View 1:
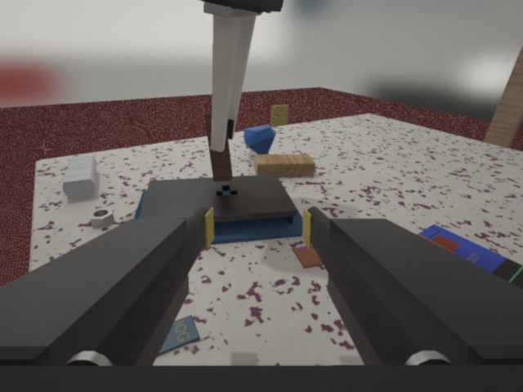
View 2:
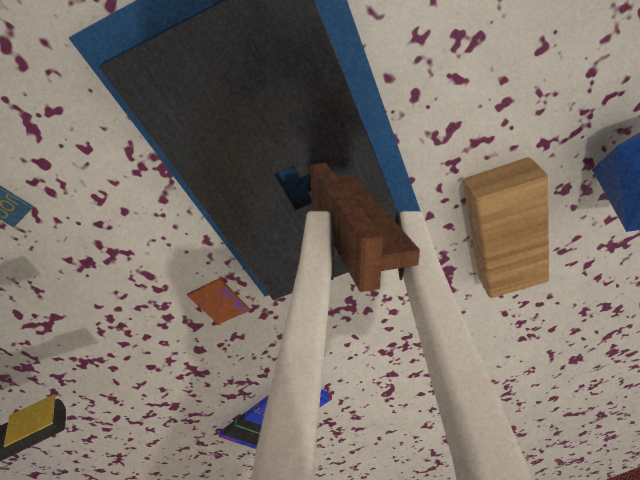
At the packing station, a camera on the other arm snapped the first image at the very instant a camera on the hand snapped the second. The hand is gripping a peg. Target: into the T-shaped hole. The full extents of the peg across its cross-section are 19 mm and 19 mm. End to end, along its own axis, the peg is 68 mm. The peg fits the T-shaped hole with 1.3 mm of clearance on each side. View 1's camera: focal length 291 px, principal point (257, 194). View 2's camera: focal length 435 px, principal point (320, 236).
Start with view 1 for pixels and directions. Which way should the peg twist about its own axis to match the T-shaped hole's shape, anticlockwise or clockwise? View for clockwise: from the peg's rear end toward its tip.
anticlockwise
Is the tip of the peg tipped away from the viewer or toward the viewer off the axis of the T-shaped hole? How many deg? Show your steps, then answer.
If it were straight, the peg would be seen about 65° from end-on
It's seen about 77° from end-on
Its rear end leans 77 - 65 = 12° away from the viewer, so its tip points toward the viewer
=> 12° toward
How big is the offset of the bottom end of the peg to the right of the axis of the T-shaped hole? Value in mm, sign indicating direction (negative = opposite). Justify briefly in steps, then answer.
Tip at (225, 178), T-shaped hole at (226, 190)
Gap along the axis ≈ 7.2 mm
Pushed straight in, it lands at (225, 185)
Its miss has a component of 1.2 px to the left
Scale that way ≈ 0.96 px/mm
Offset = 1.2 / 0.96 = 1.2 mm
=> -1.2
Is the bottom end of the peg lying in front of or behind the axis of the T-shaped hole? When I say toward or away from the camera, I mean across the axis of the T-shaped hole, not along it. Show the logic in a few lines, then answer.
View 1: tip at (225, 178), T-shaped hole at (226, 190)
View 2: tip at (331, 182), T-shaped hole at (306, 184)
Let g be the gap along the axis, d the offset away from view 1's camera, and s the offset to the right in view 1
s ≈ -1.2 mm
In view 1 it looks 11.7 mm out along the axis: 0.89 g + 0.46 d = 11.7
In view 2 it looks 11.0 mm across the axis (right is positive): 0.97 d + 0.24 s = 11.0
Solving: g = 7.1 mm, d = 11.6 mm
=> behind
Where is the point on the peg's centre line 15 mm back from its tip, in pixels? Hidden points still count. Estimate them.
(223, 164)
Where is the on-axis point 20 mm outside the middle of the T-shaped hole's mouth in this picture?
(226, 172)
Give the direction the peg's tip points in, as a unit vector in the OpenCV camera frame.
[0.09, 0.95, 0.29]
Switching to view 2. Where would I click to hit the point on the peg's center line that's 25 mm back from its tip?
(349, 205)
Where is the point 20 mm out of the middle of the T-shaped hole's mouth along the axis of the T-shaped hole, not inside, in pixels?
(309, 209)
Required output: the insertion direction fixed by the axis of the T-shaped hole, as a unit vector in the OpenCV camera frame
[-0.08, -0.62, 0.78]
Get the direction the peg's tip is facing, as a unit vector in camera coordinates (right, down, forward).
[-0.24, -0.47, 0.85]
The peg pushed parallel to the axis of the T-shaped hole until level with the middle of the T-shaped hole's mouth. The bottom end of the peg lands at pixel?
(330, 174)
